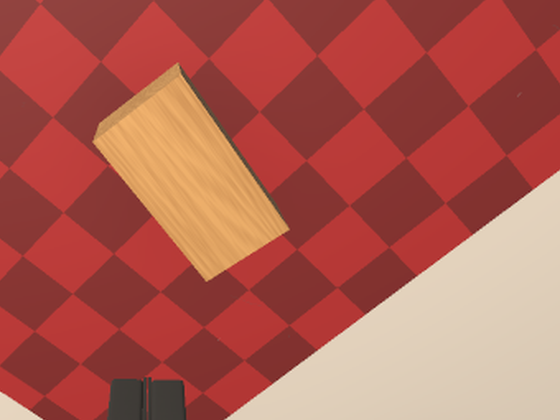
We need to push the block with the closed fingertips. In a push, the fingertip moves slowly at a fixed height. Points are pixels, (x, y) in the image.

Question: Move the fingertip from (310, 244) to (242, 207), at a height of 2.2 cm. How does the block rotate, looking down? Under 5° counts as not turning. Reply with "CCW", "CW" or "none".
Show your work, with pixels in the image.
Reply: In the image, it goes mostly left.
The center of mass is at (192, 175). Projected to the push's height, it's at (193, 180).
The push's line passes through the center of mass.
Pushing left, through the center of mass, slides it with almost no turn.
Answer: none
